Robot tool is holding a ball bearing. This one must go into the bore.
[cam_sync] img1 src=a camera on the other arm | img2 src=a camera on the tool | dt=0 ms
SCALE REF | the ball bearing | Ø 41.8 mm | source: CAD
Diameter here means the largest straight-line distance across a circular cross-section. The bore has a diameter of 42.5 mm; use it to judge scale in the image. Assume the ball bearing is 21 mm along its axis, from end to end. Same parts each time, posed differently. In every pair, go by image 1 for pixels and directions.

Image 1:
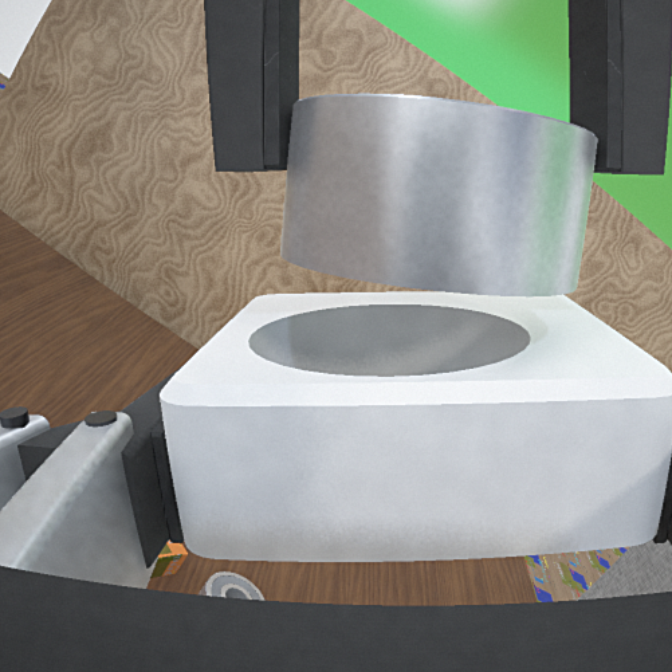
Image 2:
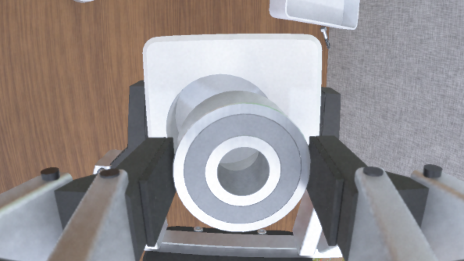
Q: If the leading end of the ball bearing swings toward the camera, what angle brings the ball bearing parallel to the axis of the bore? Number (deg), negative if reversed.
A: 0
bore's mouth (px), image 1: (389, 332)

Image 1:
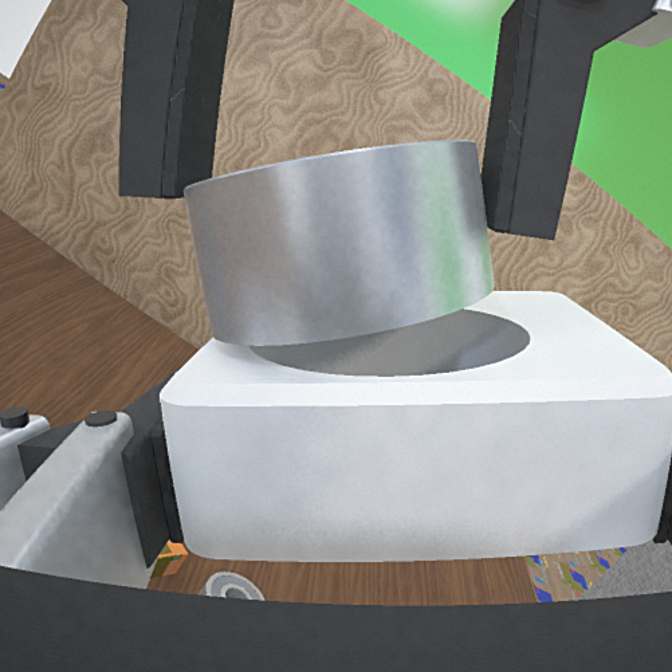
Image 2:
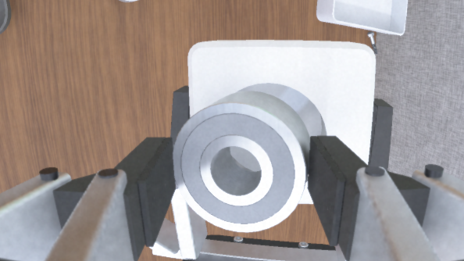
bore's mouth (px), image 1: (389, 332)

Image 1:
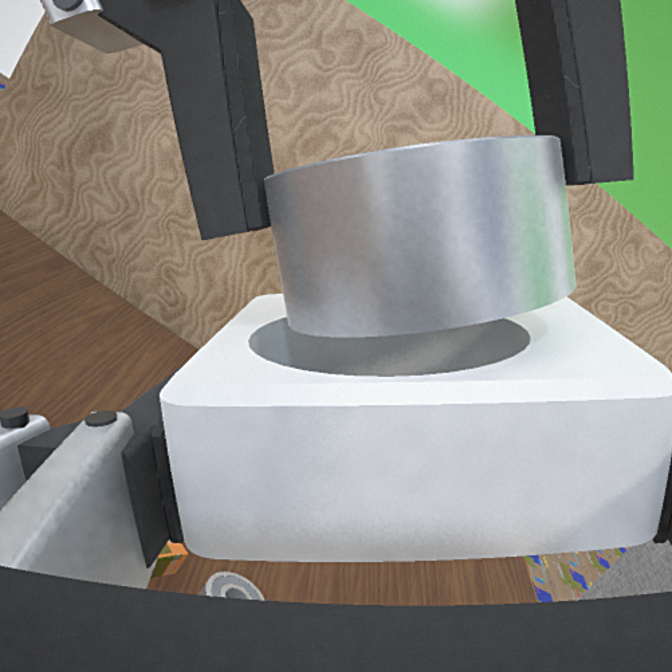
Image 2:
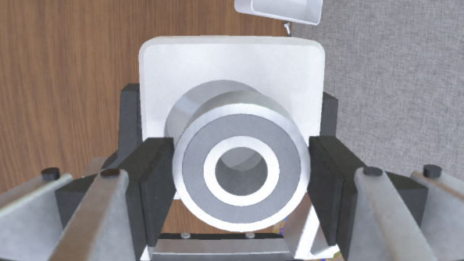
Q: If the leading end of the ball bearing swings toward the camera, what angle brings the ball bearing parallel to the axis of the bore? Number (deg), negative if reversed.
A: -1
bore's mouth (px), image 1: (389, 332)

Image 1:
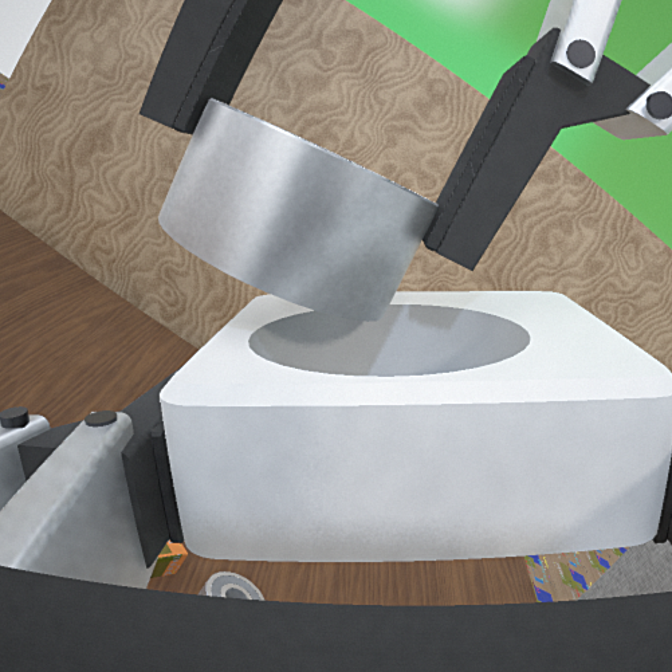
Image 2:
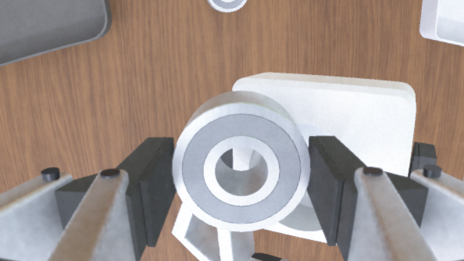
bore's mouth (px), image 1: (389, 332)

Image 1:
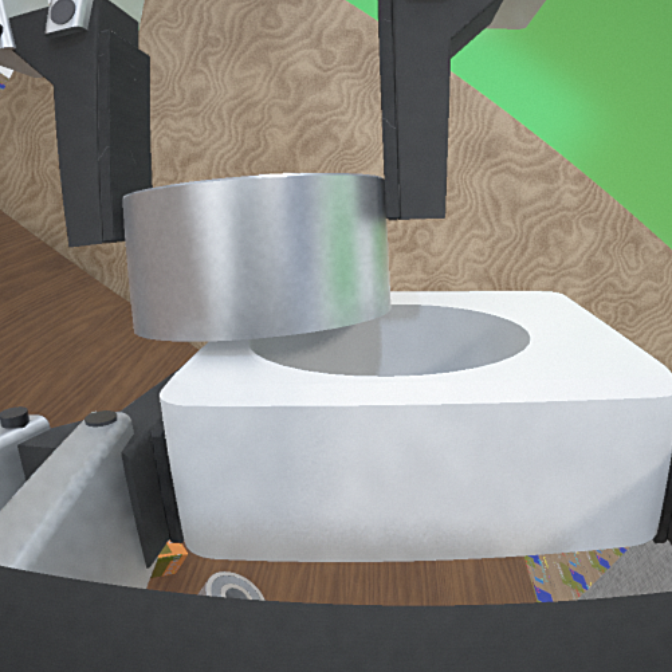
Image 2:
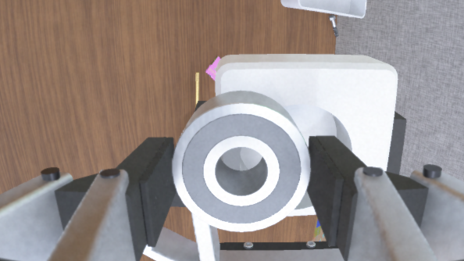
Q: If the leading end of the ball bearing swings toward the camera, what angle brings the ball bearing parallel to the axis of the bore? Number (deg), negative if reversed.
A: -4
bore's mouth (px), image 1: (389, 332)

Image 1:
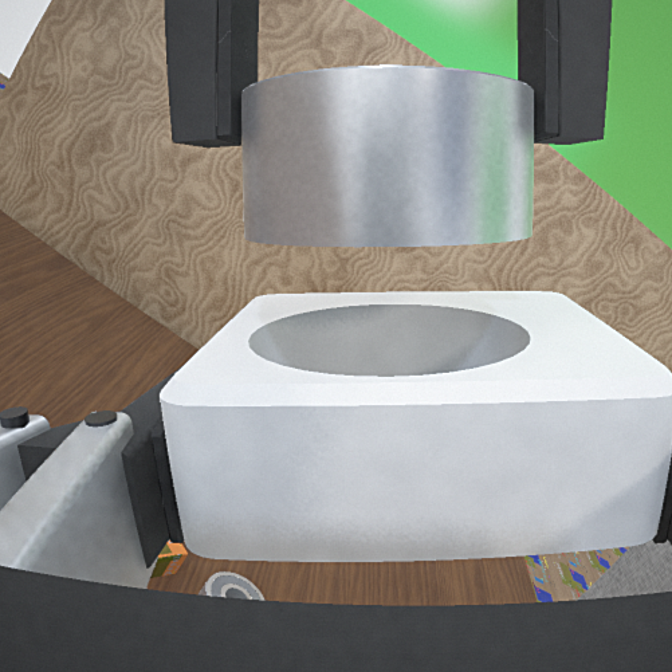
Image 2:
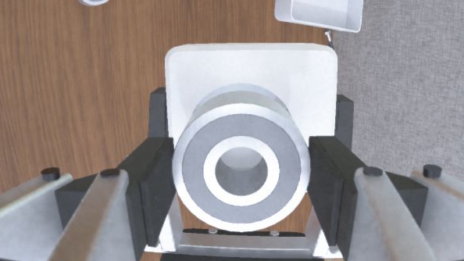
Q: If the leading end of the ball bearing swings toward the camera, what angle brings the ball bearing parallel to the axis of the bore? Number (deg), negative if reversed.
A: 0
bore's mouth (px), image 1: (389, 332)
